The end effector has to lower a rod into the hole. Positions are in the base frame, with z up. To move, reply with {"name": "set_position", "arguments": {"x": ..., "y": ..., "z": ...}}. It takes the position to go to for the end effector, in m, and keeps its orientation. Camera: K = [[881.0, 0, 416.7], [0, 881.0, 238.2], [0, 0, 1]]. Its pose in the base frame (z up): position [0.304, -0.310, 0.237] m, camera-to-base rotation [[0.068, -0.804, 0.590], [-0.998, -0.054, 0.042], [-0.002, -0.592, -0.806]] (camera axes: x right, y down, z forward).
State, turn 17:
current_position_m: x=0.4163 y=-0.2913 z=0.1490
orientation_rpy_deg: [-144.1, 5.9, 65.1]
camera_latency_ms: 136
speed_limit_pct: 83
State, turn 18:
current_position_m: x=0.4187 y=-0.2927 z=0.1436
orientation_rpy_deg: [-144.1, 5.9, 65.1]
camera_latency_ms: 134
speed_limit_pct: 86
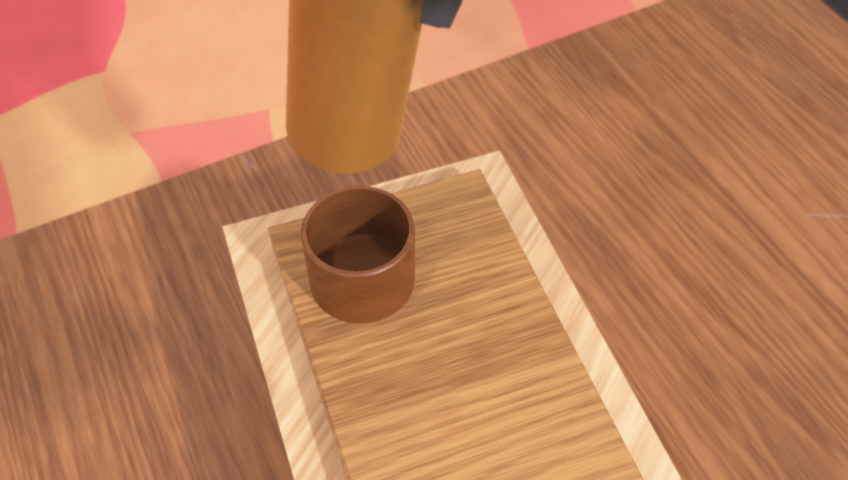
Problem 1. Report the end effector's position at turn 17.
x=0.4163 y=-0.2913 z=0.1490
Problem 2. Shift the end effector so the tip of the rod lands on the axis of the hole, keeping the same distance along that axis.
{"name": "set_position", "arguments": {"x": 0.4183, "y": -0.2937, "z": 0.1436}}
